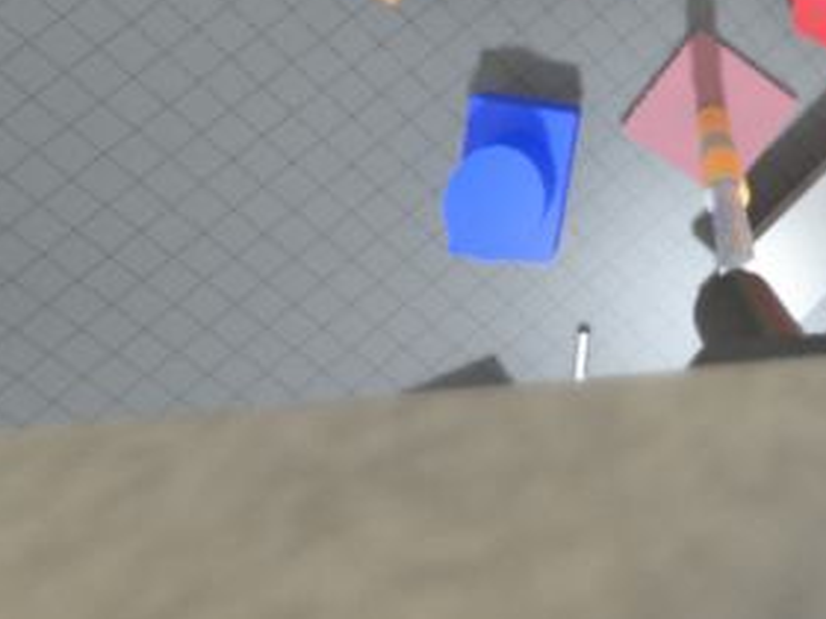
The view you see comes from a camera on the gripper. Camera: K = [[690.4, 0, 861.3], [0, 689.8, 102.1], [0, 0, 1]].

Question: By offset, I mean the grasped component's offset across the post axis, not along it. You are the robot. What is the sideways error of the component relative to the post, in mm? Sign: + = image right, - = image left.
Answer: -1.7 mm

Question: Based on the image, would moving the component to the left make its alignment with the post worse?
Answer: Yes

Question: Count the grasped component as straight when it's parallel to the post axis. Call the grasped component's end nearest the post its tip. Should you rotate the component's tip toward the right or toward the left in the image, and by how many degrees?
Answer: Toward the right, 10°

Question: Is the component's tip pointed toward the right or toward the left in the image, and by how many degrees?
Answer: Toward the left, 10°

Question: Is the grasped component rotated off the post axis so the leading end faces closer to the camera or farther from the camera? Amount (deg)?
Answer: 2° closer

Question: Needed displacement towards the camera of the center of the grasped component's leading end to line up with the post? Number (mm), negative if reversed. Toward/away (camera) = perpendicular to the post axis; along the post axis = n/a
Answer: 0.0

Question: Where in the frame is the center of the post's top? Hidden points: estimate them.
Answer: [739, 273]

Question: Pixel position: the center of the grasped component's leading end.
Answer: [734, 307]

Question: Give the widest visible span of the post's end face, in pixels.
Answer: 40

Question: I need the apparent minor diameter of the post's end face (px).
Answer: 36

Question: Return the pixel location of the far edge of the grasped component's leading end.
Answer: [740, 344]

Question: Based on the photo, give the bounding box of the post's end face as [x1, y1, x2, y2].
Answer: [720, 254, 759, 291]

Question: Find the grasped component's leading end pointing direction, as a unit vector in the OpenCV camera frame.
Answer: [-0.41, -0.17, 0.89]

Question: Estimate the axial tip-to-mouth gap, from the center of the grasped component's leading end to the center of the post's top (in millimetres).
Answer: 11.8

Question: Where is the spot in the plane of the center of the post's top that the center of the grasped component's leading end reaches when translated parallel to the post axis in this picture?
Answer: [729, 275]

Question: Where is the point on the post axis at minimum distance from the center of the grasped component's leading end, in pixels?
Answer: [745, 304]

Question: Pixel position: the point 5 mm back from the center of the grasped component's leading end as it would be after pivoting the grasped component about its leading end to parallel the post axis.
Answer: [736, 323]
